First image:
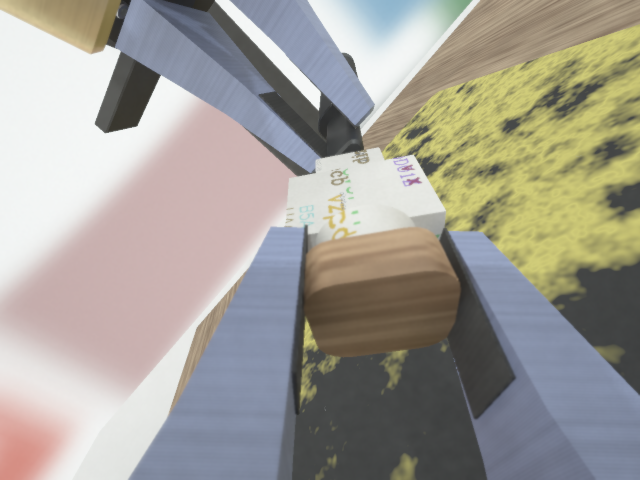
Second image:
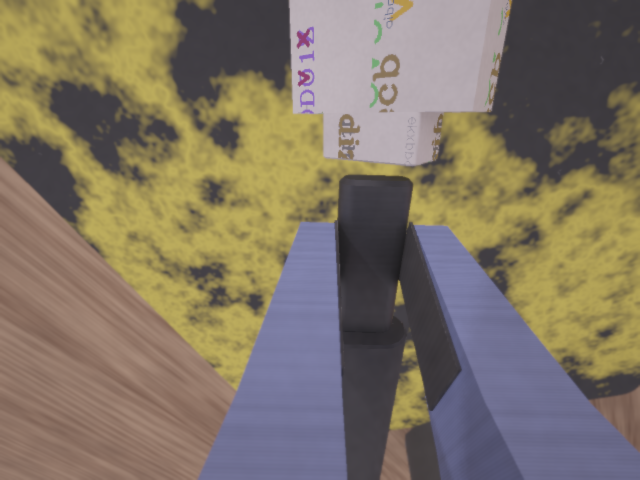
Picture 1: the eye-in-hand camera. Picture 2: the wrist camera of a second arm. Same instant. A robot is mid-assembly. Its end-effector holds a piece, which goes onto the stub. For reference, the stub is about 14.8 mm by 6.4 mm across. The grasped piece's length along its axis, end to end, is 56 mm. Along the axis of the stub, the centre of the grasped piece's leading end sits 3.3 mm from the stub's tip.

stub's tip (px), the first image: (344, 159)
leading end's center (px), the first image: (349, 169)
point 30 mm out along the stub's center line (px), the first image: (348, 214)
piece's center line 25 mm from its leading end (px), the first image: (359, 217)
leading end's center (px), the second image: (378, 158)
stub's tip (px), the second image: (376, 177)
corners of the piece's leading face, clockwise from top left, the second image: (321, 158), (352, 153), (438, 159), (414, 166)
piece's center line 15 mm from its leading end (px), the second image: (384, 74)
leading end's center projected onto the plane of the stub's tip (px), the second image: (376, 175)
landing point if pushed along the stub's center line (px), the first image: (348, 164)
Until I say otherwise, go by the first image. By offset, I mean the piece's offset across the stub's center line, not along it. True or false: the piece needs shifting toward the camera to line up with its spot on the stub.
True
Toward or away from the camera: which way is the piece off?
Away from the camera
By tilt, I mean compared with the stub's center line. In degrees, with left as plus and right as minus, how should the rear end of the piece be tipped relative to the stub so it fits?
+3°
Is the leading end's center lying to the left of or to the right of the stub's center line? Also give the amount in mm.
1.2 mm right
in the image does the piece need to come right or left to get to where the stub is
left
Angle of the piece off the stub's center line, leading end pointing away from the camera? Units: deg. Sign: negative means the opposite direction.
-1
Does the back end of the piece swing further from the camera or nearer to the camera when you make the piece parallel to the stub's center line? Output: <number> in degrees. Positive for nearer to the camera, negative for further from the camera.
1
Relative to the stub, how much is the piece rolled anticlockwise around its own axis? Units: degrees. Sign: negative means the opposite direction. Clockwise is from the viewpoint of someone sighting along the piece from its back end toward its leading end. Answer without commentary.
-39
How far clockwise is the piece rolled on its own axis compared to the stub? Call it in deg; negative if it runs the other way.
39
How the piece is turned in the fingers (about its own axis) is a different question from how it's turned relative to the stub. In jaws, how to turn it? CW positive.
+12°
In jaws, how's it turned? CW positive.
-12°
